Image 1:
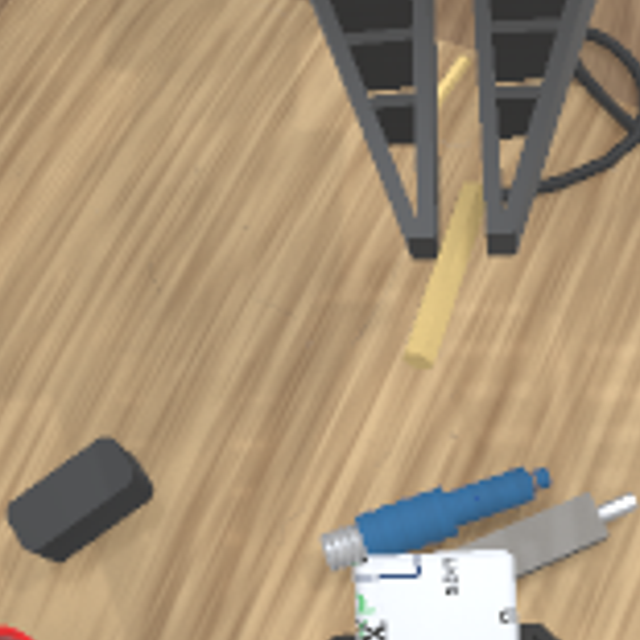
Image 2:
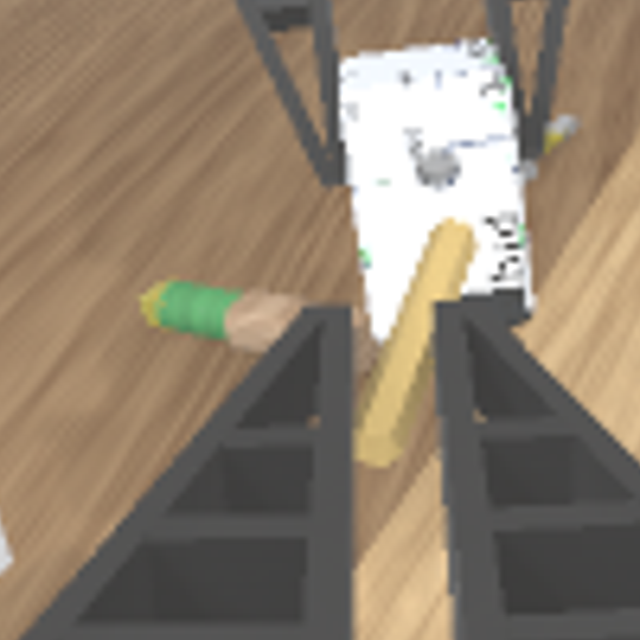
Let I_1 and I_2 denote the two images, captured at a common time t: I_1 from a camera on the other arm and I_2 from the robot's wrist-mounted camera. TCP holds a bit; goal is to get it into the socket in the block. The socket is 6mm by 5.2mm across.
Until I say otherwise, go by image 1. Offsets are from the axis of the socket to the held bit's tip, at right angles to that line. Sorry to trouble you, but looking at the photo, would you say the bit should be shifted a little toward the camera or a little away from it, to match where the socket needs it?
away

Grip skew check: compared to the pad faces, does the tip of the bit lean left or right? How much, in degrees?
16° left

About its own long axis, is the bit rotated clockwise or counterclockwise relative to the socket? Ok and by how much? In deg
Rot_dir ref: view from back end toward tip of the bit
Unclear from this view: somewhere between 18° clockwise and 20° counterclockwise. I'd look again from closer, or from another side.

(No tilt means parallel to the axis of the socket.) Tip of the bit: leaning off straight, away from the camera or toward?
Toward
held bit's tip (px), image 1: [418, 362]
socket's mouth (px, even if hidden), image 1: [429, 559]
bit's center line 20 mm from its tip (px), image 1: [455, 250]
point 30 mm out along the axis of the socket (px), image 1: [418, 351]
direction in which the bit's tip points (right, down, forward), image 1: [-0.27, 0.91, -0.32]
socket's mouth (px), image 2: [438, 170]
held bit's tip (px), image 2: [455, 235]
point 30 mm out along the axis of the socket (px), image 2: [459, 269]
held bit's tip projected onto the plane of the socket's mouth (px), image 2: [436, 148]
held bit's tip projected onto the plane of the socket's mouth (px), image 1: [428, 557]

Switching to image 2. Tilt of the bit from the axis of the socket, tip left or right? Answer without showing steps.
right

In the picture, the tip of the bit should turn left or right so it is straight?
left
